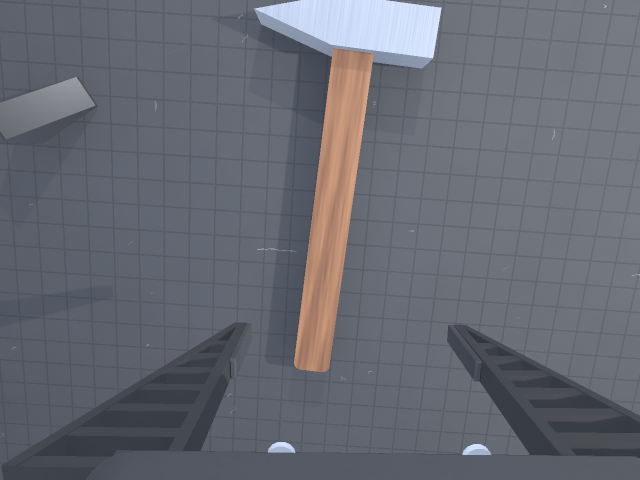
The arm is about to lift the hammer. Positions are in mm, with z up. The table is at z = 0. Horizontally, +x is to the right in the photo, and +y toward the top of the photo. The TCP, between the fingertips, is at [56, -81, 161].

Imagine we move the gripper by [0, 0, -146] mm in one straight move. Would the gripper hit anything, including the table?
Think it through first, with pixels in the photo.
Path of the gripper's tip: [349, 332] to [337, 249]
Height above the table: 161 mm to 15 mm
Nothing is in the way.
Answer: No

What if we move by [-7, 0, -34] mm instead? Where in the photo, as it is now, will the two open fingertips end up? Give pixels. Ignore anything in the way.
[249, 300] and [408, 301]

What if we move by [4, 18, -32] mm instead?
[272, 263] and [437, 265]

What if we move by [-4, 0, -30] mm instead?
[254, 303] and [418, 305]

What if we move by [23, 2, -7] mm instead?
[313, 318] and [501, 320]

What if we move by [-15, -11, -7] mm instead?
[218, 349] and [401, 351]

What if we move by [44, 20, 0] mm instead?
[371, 280] and [571, 282]

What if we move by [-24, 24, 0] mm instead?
[183, 268] and [383, 270]

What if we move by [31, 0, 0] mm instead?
[336, 331] and [531, 333]
